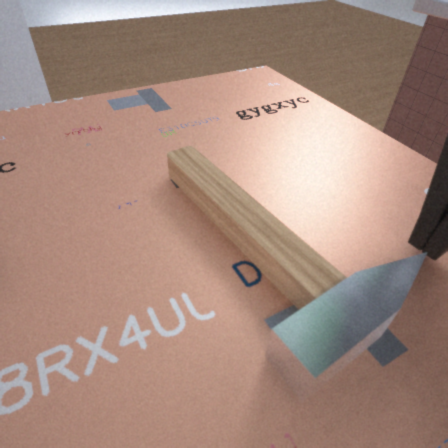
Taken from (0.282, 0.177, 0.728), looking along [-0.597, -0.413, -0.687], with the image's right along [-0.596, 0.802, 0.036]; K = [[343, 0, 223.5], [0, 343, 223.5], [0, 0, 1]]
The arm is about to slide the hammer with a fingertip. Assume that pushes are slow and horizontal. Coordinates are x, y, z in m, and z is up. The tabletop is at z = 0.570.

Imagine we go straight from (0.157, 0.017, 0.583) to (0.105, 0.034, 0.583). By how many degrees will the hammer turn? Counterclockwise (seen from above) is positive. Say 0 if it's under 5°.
-14
